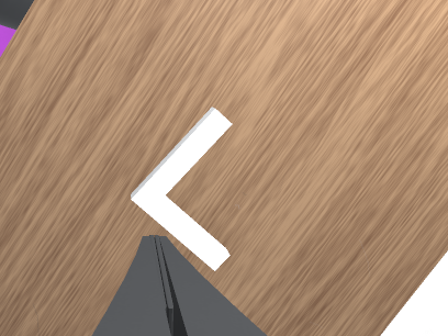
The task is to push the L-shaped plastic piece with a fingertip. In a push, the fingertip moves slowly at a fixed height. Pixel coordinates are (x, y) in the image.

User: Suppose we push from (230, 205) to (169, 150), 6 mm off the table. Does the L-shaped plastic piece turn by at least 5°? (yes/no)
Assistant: yes
